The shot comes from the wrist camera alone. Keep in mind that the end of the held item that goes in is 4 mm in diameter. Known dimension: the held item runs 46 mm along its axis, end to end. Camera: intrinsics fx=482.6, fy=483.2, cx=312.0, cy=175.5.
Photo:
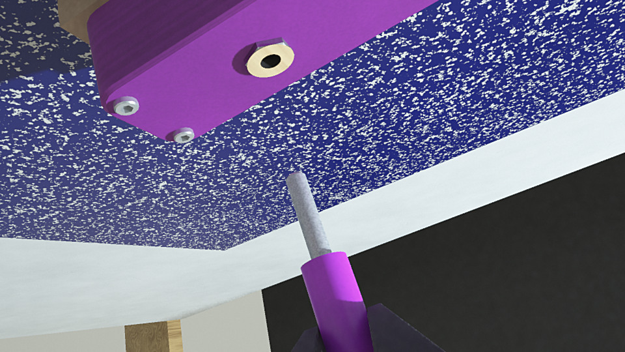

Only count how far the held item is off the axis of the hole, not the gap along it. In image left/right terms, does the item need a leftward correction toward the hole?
No
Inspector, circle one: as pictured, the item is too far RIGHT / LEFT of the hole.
Left
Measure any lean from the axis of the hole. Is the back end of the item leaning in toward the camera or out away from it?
toward
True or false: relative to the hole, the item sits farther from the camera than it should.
True
